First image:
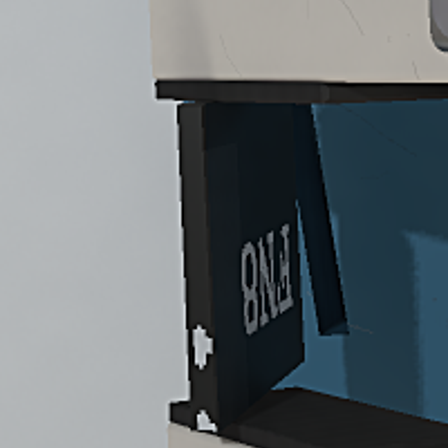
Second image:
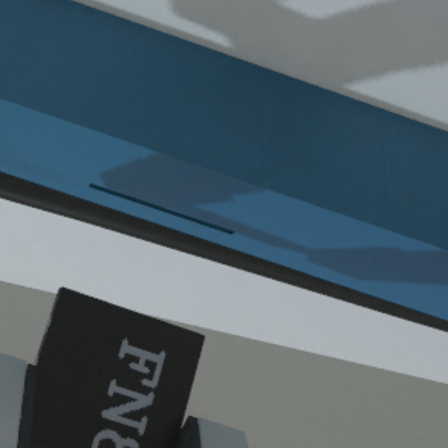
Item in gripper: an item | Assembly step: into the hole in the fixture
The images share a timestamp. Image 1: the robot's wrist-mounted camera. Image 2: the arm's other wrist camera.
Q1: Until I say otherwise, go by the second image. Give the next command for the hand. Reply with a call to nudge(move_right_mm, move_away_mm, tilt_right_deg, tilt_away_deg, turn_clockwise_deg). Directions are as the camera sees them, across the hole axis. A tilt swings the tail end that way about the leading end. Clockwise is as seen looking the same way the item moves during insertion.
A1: nudge(-0.1, 0.8, 0, 0, -6)
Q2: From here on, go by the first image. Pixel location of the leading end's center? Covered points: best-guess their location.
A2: (286, 224)
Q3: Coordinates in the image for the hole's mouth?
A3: (313, 207)
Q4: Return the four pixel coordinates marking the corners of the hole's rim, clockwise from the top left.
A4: (278, 84), (307, 81), (349, 334), (319, 336)
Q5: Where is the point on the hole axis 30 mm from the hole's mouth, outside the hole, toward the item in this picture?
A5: (243, 240)
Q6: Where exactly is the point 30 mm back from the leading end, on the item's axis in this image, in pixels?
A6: (203, 263)
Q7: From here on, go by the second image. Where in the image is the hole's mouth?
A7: (162, 209)
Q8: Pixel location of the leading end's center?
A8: (132, 311)
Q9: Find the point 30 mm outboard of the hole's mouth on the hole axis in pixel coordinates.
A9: (106, 397)
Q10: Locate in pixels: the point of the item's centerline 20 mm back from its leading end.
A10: (93, 444)
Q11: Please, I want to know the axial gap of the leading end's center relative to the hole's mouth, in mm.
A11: 16.9 mm
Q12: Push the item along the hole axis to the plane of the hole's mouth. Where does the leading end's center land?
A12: (163, 208)
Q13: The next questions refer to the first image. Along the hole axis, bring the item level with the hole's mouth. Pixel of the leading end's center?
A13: (322, 207)
